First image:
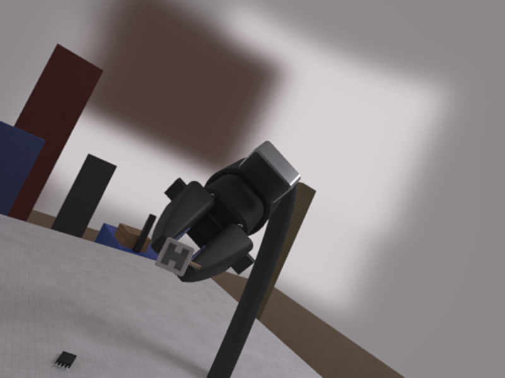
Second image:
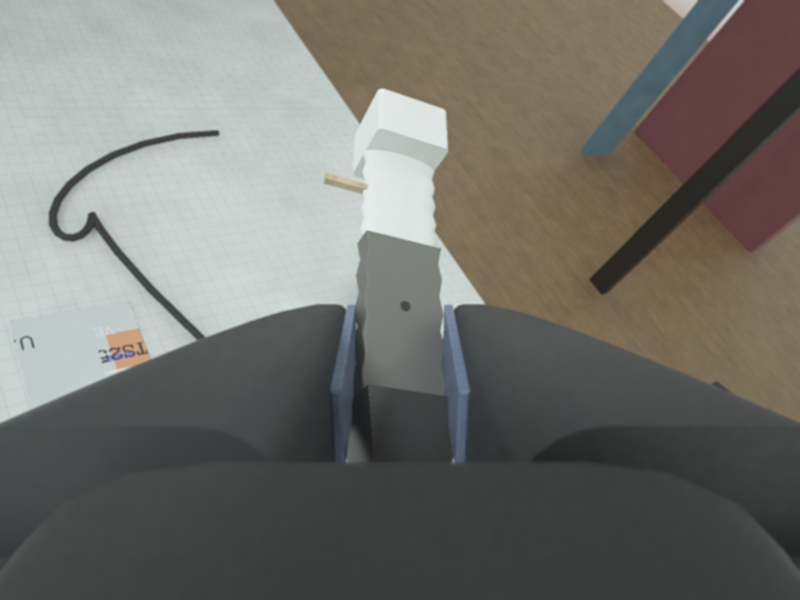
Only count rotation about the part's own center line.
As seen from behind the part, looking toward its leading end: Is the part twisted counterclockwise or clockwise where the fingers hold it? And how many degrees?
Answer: 23.7° clockwise

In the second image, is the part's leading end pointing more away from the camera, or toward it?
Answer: Away

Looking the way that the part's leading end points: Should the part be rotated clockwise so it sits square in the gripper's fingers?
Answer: No

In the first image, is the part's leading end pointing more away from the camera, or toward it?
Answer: Toward

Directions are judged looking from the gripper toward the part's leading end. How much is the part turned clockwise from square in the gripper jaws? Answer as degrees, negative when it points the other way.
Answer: +23.7
